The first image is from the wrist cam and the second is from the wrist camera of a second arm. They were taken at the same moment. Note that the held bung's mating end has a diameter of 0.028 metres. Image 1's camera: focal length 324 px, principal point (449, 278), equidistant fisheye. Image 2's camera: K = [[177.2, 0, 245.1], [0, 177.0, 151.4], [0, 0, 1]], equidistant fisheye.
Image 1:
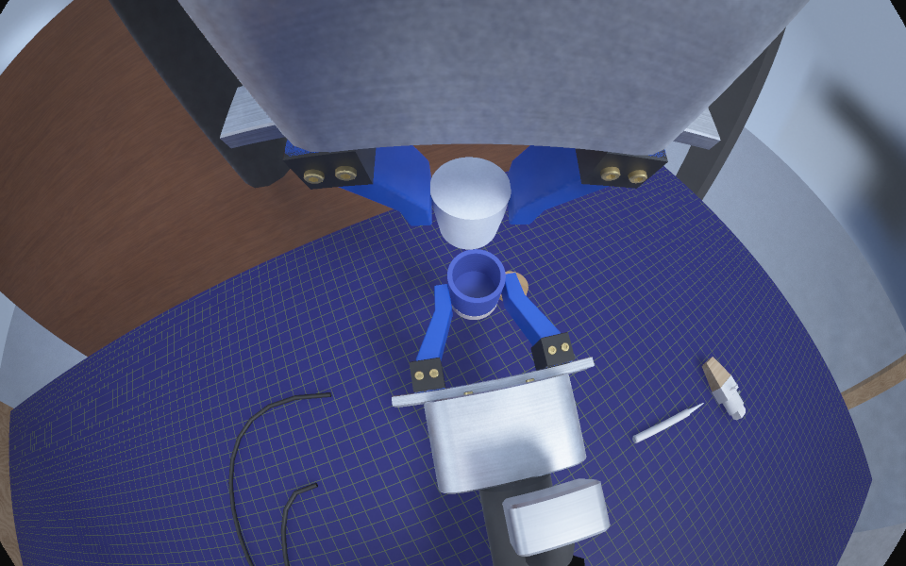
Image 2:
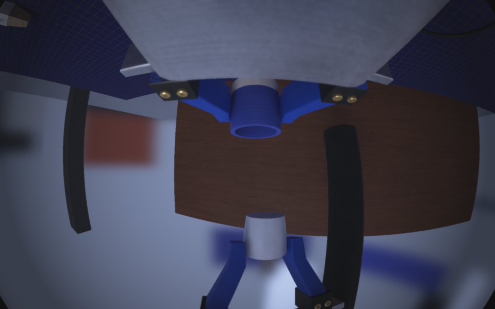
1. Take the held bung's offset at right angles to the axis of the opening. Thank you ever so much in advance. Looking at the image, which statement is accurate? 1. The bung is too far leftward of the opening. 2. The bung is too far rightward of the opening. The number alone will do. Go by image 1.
1
